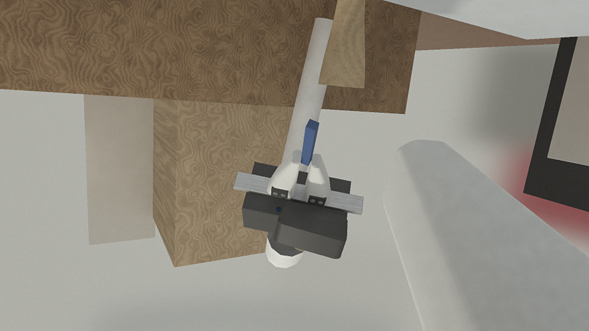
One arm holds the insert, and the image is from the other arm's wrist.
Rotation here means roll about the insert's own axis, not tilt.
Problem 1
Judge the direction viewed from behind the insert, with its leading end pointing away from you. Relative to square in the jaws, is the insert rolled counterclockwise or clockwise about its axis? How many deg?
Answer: counterclockwise, 14°
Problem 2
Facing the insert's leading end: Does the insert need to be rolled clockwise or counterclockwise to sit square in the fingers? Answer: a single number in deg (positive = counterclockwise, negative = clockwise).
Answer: 14
